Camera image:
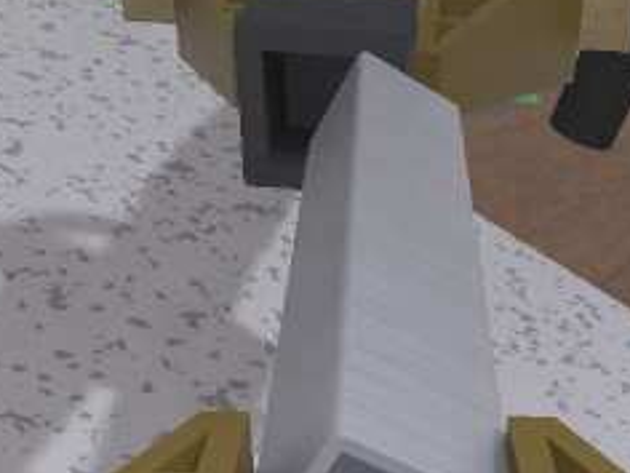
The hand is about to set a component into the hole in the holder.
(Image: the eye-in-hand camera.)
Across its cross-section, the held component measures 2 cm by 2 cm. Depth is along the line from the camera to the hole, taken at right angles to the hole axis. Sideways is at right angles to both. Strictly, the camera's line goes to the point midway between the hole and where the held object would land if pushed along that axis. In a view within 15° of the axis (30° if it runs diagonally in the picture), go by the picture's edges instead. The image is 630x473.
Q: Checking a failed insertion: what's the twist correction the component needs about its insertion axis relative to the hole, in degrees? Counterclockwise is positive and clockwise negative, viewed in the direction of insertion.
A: 29°
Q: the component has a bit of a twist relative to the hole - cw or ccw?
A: cw
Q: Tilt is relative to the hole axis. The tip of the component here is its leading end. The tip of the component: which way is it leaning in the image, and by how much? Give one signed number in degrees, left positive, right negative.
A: 6°
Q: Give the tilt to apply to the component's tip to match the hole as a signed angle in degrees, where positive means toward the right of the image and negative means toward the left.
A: +6°
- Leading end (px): (383, 128)
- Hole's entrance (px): (321, 112)
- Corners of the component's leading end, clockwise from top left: (361, 48), (462, 108), (403, 201), (306, 147)
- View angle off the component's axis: 21 degrees
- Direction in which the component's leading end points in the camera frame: [-0.02, -0.62, 0.79]
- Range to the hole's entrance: 19.9 cm
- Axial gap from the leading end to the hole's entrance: 6.2 mm
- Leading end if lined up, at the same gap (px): (315, 124)
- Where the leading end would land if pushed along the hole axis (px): (387, 116)
